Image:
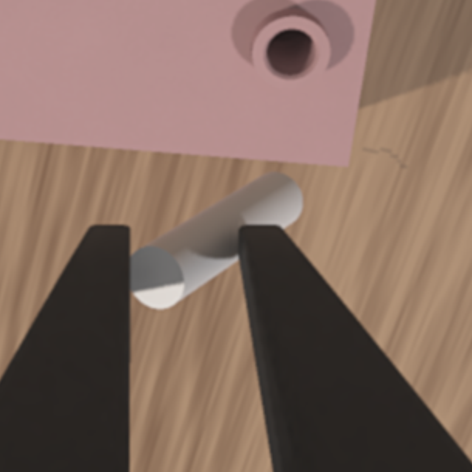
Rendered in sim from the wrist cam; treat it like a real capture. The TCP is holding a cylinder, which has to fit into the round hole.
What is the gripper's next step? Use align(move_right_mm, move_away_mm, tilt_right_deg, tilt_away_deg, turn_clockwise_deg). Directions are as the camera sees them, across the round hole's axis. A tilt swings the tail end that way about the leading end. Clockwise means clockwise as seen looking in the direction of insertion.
align(5.1, -2.8, 26, 15, 0)
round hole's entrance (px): x=291, y=53
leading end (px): x=276, y=199
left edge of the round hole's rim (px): x=266, y=58
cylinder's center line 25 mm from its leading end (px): x=175, y=264
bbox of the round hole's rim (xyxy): [266, 29, 316, 76]
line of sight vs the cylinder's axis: 29 deg
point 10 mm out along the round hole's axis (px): x=297, y=81
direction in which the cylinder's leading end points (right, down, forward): [0.49, -0.28, 0.83]
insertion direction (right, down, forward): [0.01, -0.46, 0.89]
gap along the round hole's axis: 36 mm
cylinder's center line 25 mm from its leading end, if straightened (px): x=295, y=312
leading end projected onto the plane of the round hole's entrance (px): x=257, y=79
